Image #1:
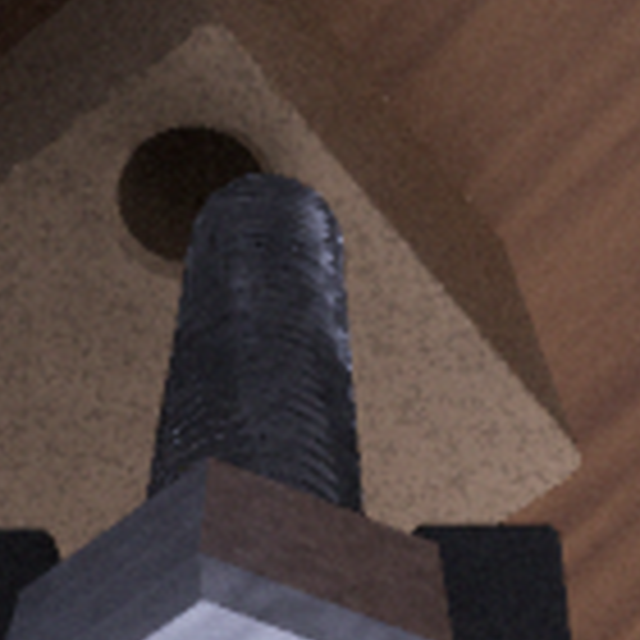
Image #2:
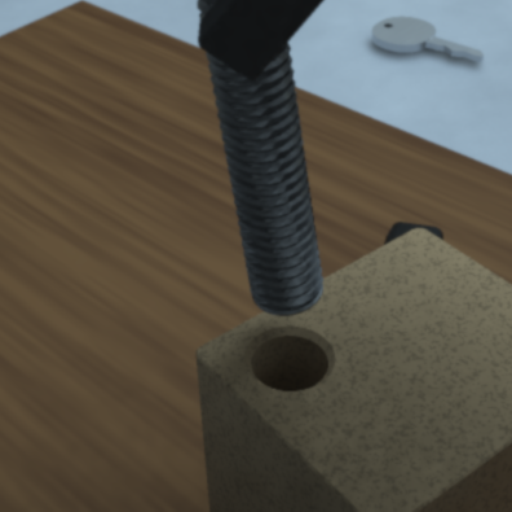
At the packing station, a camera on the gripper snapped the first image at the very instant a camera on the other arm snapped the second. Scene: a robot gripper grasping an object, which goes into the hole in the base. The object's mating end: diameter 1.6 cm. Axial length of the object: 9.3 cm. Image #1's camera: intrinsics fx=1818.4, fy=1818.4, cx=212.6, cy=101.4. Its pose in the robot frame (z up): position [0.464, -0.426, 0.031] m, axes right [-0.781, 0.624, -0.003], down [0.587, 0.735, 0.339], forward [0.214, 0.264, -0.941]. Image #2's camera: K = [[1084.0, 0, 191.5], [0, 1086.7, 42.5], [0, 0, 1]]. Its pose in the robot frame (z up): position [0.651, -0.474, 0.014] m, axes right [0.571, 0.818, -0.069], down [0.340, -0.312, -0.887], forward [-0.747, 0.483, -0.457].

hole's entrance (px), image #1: (191, 200)
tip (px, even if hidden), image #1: (266, 243)
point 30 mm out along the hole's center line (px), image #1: (187, 327)
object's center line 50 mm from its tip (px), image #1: (255, 456)
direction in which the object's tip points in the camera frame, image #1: [0.05, -0.25, 0.97]
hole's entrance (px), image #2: (289, 357)
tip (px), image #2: (287, 291)
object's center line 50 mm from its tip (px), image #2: (255, 95)
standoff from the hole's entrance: 11.1 mm
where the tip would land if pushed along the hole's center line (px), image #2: (289, 331)
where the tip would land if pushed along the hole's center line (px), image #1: (264, 201)
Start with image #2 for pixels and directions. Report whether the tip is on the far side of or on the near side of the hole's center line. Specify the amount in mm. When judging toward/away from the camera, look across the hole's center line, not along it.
far side, 7.9 mm
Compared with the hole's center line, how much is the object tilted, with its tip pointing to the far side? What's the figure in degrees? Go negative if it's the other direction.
2
